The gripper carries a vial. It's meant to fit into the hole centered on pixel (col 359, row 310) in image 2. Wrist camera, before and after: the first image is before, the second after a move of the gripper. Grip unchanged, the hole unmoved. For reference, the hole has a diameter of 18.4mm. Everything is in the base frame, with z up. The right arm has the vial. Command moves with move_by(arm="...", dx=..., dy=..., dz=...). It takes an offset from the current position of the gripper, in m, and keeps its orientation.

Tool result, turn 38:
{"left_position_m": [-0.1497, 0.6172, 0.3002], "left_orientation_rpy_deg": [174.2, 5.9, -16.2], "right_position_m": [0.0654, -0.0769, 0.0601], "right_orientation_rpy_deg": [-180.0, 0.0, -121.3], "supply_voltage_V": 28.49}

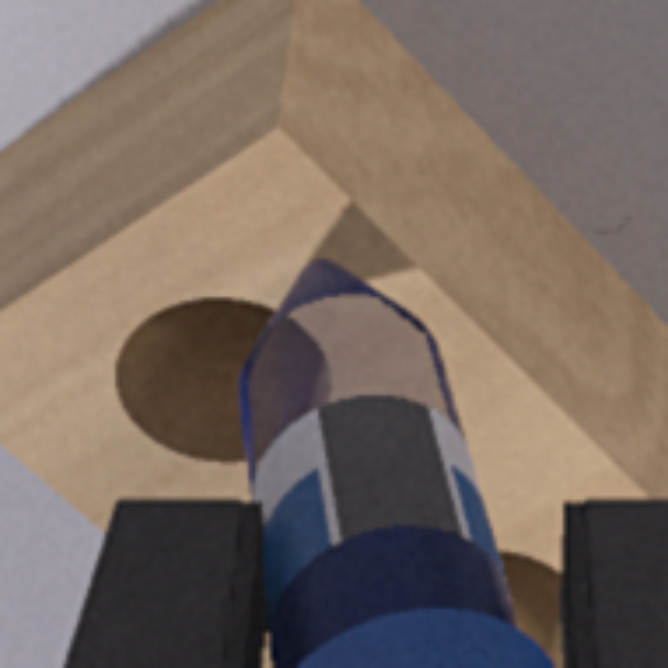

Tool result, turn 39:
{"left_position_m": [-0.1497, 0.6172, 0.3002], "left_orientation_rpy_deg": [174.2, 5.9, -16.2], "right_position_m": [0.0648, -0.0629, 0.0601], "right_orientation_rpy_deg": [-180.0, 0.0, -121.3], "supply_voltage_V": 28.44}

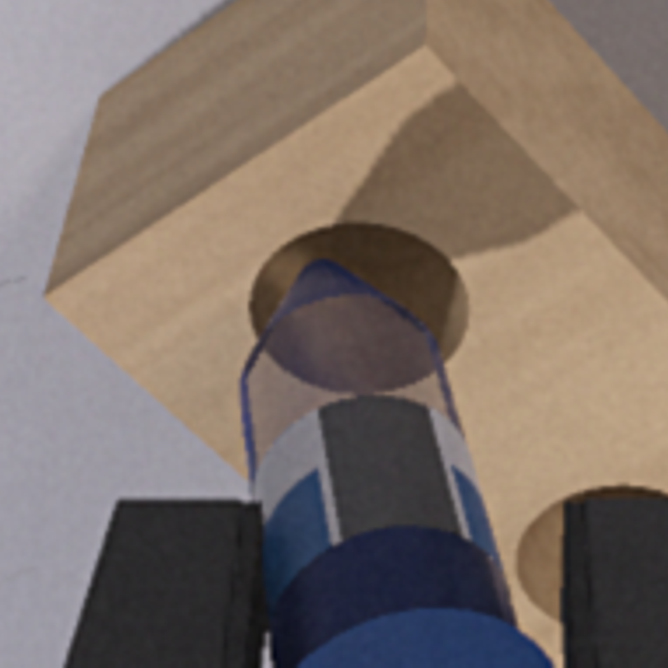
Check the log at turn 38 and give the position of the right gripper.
[0.0654, -0.0769, 0.0601]
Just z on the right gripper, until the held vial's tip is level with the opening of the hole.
move_by(arm="right", dx=0.0000, dy=0.0000, dz=-0.0006)
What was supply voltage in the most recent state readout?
28.44 V
